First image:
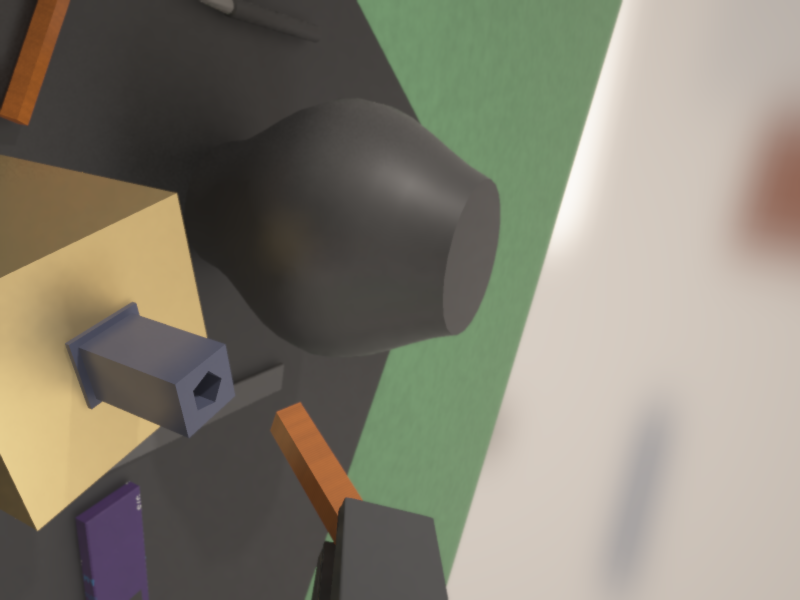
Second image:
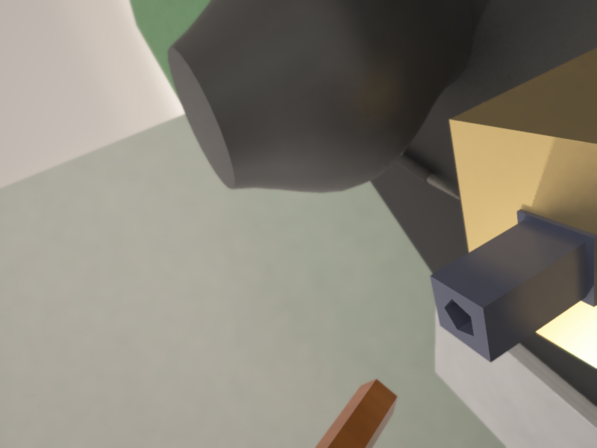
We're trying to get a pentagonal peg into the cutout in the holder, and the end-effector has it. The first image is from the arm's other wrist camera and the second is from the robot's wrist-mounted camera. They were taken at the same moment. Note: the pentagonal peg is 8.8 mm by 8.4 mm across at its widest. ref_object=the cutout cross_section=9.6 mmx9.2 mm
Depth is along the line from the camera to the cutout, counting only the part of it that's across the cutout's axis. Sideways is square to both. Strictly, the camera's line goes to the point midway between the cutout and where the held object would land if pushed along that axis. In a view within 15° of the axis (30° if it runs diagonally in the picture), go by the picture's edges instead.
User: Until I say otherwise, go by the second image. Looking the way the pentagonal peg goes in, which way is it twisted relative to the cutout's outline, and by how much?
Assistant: Clockwise, 15°
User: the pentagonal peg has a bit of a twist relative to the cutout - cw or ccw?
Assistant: cw
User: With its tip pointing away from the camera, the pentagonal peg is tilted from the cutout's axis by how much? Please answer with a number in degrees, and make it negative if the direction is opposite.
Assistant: 28
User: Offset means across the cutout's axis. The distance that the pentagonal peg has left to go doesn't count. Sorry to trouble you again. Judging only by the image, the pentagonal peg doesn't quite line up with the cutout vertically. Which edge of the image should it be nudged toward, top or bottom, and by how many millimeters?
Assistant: Top, 4.7 mm
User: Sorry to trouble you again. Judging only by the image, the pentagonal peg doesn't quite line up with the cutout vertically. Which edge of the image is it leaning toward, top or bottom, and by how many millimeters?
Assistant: Bottom, 4.7 mm
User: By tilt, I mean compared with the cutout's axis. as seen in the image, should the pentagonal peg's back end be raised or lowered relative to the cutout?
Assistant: it should be raised.
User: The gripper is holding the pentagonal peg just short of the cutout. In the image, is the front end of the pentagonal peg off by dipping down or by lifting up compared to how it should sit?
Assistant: up
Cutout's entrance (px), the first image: [207, 390]
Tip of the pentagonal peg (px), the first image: [289, 418]
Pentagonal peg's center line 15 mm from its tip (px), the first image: [321, 471]
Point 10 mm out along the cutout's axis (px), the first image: [240, 403]
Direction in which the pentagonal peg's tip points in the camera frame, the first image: [-0.53, -0.58, 0.62]
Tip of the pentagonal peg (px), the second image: [379, 396]
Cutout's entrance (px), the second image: [459, 317]
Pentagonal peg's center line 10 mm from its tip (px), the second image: [357, 428]
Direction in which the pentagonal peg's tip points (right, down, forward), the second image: [0.58, -0.37, 0.73]
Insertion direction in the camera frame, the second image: [0.86, -0.43, 0.26]
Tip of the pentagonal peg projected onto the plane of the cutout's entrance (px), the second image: [469, 336]
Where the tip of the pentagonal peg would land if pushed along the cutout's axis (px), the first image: [196, 383]
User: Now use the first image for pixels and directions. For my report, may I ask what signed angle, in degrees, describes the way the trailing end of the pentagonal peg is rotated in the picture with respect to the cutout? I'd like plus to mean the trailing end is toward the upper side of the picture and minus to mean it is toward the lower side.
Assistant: -30°
